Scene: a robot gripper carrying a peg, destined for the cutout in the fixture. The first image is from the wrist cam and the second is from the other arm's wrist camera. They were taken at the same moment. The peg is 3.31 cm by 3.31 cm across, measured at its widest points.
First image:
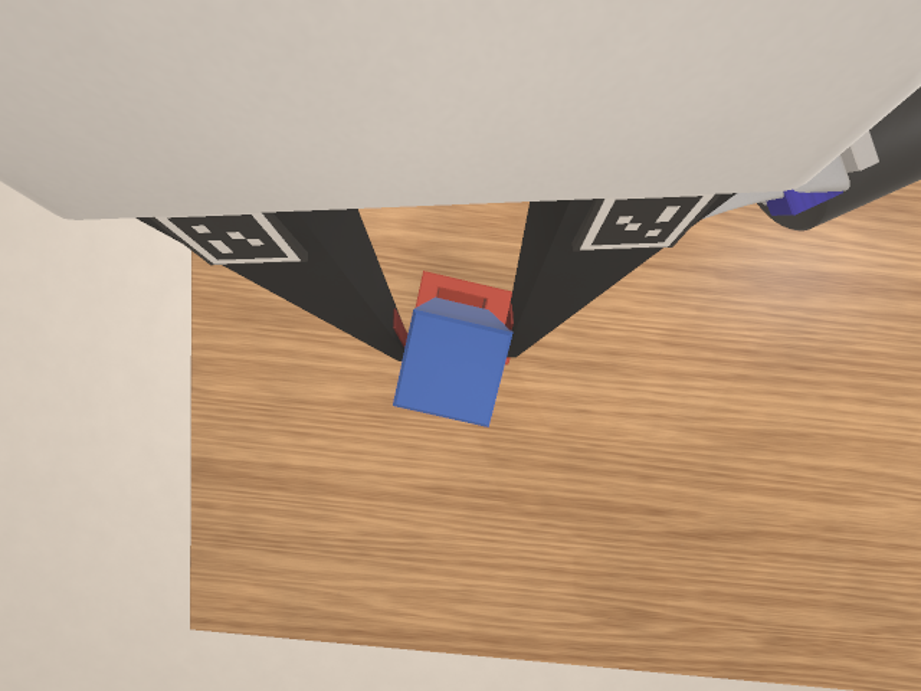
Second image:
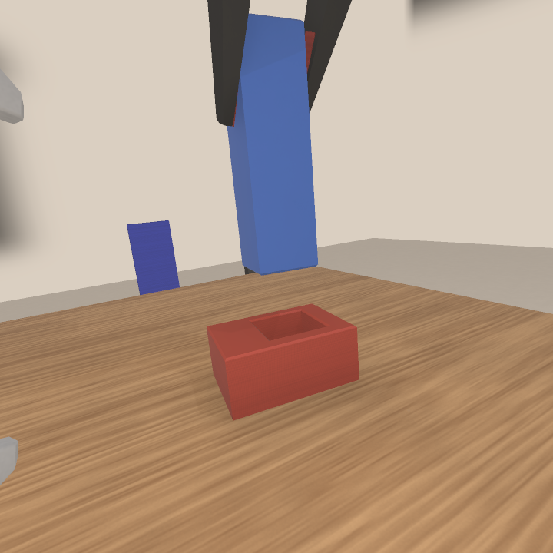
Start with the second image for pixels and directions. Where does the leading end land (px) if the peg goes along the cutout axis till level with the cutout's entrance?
[283, 320]
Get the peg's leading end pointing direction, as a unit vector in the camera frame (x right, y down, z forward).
[0.09, 0.97, 0.22]
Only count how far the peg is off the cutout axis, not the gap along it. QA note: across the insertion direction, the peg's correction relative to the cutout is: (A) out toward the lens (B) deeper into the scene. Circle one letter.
A
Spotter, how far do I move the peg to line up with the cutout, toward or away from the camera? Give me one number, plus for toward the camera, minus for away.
+4.0 mm
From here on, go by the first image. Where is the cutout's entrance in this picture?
[456, 317]
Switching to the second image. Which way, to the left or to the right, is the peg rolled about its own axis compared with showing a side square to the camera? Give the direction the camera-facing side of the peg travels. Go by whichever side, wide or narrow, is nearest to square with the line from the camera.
Right
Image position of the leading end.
[278, 266]
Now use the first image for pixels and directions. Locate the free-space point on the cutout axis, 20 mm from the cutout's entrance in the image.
[456, 320]
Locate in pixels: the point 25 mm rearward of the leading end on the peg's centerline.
[455, 335]
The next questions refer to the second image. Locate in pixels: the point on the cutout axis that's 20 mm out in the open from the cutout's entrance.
[284, 289]
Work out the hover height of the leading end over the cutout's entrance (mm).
32.5 mm
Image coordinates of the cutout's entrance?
[287, 322]
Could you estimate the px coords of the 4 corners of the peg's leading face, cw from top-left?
[245, 266], [292, 259], [315, 266], [261, 275]
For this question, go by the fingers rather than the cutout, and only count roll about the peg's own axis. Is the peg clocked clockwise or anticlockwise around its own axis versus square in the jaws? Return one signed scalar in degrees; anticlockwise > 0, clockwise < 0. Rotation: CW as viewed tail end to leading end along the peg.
-15
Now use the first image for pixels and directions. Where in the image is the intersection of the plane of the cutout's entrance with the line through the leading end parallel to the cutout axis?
[456, 324]
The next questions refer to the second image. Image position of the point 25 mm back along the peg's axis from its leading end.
[274, 222]
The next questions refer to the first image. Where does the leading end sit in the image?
[455, 330]
